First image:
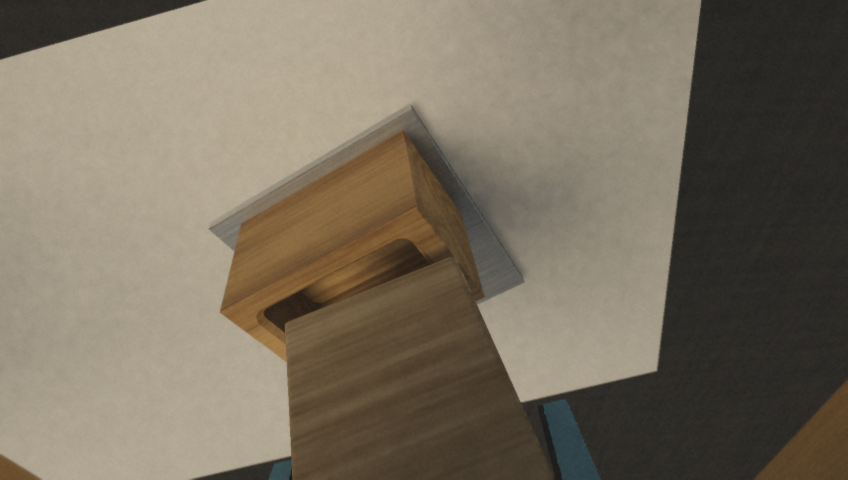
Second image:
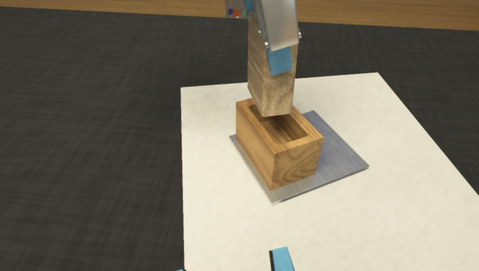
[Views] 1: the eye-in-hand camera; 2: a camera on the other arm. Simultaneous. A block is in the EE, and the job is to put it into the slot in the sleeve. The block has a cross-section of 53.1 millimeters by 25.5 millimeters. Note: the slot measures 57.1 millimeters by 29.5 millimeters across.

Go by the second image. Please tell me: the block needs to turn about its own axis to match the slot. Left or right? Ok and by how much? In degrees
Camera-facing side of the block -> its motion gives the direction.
right, 13°
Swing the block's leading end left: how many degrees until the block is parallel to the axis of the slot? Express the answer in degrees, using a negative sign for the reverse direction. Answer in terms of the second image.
1
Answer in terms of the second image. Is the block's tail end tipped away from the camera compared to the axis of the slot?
yes
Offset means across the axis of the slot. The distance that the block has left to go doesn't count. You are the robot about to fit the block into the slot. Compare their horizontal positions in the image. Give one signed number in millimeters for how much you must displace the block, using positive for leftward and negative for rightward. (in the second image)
-9.2 mm
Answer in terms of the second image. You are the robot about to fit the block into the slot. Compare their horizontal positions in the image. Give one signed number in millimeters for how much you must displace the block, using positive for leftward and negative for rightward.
-9.2 mm
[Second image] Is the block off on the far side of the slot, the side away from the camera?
Yes
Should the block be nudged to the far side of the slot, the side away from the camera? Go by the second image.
No
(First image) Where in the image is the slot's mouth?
x=356, y=305
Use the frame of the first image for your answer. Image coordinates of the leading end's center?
x=383, y=315
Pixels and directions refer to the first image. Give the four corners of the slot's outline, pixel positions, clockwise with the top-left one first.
x=257, y=316, x=407, y=239, x=452, y=294, x=313, y=360
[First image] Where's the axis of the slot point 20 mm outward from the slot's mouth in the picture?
x=357, y=354
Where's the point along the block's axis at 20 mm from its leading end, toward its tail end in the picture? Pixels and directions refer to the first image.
x=396, y=367
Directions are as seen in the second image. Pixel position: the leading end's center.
x=268, y=99
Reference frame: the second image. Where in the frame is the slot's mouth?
x=277, y=118
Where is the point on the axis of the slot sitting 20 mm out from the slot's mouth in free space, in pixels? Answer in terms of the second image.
x=279, y=100
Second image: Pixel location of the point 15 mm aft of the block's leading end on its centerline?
x=268, y=84
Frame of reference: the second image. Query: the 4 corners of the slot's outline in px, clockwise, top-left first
x=247, y=104, x=275, y=96, x=309, y=133, x=278, y=143
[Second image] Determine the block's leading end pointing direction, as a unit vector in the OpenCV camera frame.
[0.01, 0.82, 0.58]
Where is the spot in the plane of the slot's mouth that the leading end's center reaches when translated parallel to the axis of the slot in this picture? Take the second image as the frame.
x=267, y=111
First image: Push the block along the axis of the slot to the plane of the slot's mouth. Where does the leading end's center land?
x=380, y=284
